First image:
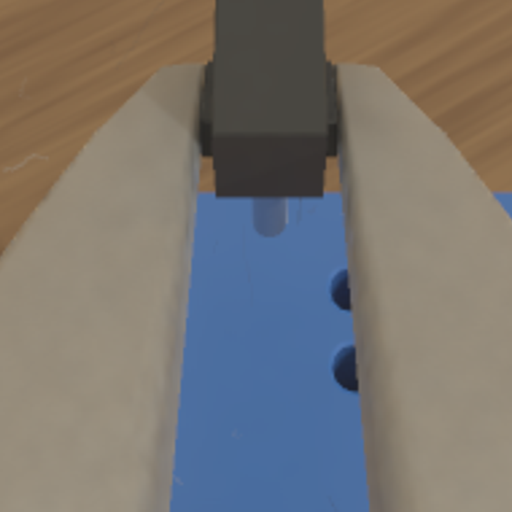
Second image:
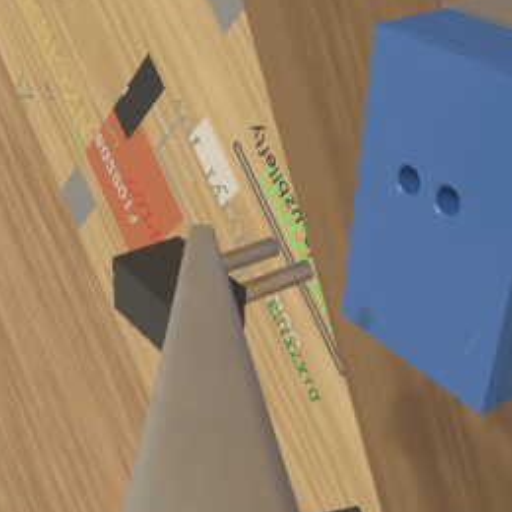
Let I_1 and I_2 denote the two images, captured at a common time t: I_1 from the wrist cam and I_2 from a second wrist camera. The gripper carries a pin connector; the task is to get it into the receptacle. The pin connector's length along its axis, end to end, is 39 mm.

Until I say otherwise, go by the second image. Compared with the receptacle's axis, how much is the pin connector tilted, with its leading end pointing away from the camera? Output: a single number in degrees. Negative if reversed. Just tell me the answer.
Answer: 0
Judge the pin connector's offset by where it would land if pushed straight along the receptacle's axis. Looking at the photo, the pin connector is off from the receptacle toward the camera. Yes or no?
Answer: No
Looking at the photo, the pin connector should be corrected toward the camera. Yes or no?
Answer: Yes
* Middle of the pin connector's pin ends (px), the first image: [269, 180]
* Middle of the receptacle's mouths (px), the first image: [353, 326]
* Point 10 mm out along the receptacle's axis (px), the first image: [357, 303]
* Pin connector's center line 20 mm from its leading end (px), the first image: [269, 112]
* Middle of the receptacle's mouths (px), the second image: [425, 191]
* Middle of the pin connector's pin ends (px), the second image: [289, 257]
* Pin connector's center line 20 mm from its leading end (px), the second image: [216, 284]
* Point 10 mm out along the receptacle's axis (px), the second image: [393, 202]
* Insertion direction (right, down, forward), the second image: [0.83, -0.29, 0.48]
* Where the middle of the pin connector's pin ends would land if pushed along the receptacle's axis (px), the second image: [387, 222]
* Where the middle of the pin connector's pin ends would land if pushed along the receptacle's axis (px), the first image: [269, 261]
